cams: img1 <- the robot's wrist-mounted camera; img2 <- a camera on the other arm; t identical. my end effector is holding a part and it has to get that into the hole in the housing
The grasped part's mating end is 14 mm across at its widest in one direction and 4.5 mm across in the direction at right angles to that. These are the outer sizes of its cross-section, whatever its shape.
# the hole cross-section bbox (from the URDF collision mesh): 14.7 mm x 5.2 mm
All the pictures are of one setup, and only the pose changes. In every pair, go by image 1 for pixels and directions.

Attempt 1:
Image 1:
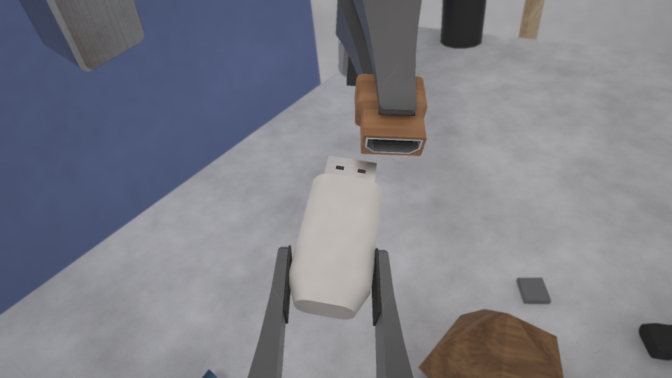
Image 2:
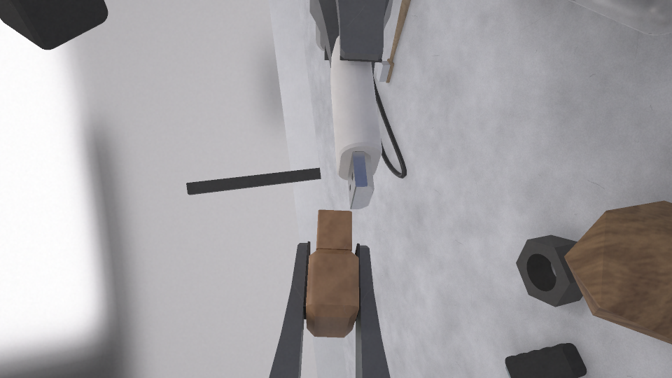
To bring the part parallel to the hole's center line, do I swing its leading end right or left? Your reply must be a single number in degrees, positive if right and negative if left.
-8.0
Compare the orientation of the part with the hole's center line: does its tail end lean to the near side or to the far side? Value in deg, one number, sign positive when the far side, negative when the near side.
-6.7
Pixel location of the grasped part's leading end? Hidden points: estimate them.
(352, 163)
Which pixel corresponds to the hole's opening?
(392, 146)
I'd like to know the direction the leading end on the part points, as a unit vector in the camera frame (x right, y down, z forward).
[0.16, -0.76, 0.63]
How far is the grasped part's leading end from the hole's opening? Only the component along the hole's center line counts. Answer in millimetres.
2.2 mm

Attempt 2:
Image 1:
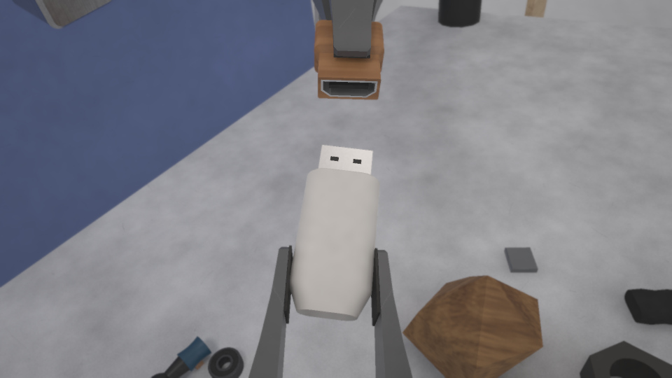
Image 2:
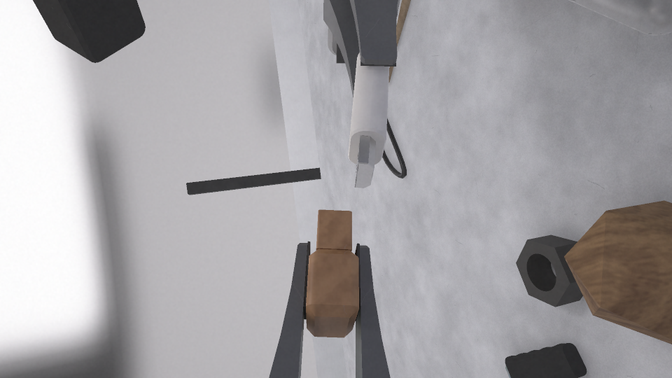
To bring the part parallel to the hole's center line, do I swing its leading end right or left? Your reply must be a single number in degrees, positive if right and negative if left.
-5.9
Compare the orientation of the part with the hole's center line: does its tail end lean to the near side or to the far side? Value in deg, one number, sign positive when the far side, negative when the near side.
3.5
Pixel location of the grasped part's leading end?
(346, 151)
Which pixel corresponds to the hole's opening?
(348, 88)
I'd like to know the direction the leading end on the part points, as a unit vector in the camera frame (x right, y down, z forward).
[0.11, -0.87, 0.48]
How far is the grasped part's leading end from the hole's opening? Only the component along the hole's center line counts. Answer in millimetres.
16.2 mm
